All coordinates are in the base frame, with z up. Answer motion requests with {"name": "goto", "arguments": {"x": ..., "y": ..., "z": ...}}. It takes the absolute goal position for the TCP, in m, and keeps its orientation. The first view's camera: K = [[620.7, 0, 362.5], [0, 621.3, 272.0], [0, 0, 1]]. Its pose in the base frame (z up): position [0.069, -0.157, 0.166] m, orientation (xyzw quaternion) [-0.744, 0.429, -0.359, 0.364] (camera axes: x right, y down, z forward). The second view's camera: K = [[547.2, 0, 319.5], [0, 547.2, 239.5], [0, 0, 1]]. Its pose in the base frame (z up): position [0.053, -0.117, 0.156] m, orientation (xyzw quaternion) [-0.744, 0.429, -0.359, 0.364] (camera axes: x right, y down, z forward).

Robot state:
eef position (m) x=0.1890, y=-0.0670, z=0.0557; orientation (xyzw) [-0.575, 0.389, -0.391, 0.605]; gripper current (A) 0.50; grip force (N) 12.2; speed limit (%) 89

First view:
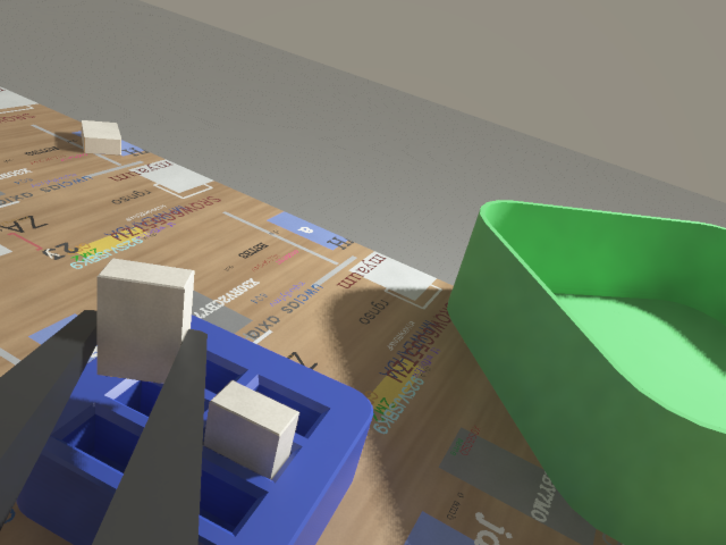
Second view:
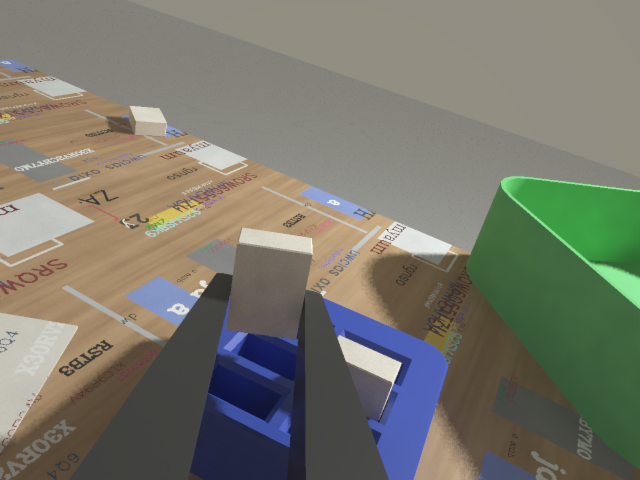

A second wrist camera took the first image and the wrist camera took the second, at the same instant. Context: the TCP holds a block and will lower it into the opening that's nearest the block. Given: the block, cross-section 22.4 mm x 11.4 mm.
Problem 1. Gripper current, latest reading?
0.50 A
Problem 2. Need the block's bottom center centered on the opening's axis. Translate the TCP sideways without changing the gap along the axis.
{"name": "goto", "arguments": {"x": 0.1933, "y": -0.0703, "z": 0.0557}}
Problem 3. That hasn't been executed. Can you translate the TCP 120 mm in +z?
{"name": "goto", "arguments": {"x": 0.1890, "y": -0.0670, "z": 0.1757}}
